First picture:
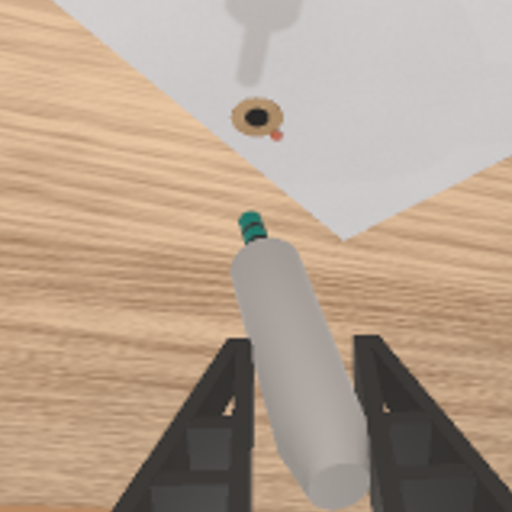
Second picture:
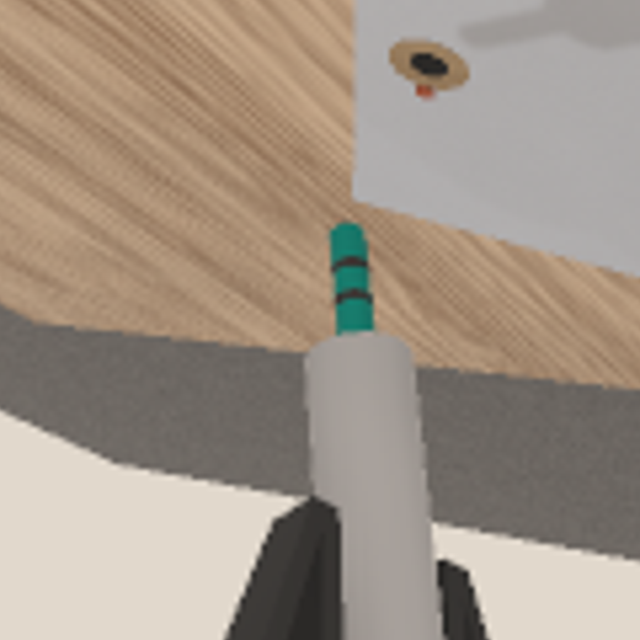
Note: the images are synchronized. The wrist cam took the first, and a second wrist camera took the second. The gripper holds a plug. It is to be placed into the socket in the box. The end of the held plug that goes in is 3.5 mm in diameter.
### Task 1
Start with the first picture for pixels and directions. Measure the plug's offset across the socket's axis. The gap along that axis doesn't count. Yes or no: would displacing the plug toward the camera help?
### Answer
Yes
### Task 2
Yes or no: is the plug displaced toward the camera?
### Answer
No
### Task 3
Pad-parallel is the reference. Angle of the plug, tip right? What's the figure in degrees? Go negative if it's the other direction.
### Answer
-10
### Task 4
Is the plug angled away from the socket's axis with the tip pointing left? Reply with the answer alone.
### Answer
Yes
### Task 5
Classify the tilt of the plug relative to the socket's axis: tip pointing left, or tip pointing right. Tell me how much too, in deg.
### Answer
9 degrees left
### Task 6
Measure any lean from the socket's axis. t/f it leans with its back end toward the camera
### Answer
true
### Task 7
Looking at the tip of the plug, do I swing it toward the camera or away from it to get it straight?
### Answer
Toward
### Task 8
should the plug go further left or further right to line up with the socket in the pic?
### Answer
further right
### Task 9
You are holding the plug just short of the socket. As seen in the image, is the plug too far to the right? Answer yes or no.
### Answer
No
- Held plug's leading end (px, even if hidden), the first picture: [249, 219]
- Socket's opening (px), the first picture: [257, 117]
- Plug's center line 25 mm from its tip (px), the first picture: [281, 315]
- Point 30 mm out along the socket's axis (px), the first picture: [258, 270]
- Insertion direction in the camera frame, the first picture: [-0.02, -0.83, 0.56]
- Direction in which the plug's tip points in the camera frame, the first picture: [-0.19, -0.57, 0.80]
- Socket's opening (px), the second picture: [429, 65]
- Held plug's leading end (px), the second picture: [346, 229]
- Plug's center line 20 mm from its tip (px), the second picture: [364, 418]
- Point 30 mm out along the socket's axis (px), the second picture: [341, 345]
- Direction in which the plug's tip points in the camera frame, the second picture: [-0.08, -0.89, 0.44]
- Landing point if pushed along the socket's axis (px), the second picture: [399, 65]
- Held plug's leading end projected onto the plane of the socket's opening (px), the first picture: [249, 131]
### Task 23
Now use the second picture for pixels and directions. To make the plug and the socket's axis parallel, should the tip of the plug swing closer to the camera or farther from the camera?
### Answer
Closer
